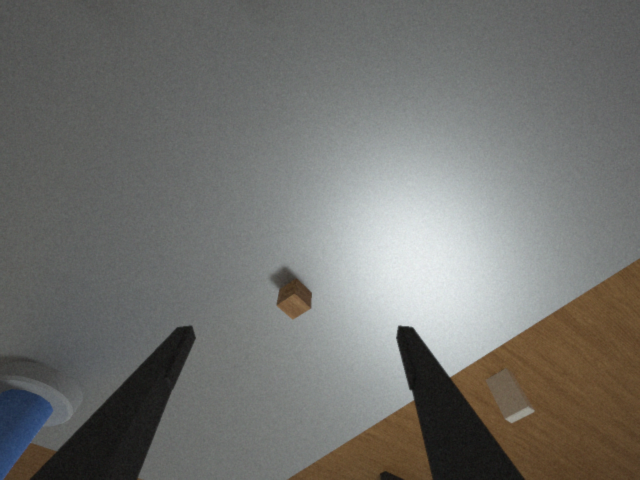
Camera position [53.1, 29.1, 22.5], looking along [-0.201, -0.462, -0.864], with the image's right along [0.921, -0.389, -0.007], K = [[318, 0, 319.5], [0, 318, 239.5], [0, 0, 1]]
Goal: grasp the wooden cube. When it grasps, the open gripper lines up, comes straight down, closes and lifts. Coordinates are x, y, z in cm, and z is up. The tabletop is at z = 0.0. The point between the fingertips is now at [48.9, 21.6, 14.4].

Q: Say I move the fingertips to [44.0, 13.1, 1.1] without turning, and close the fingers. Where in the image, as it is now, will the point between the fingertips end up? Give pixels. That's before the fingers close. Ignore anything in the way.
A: [296, 297]

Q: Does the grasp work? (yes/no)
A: yes
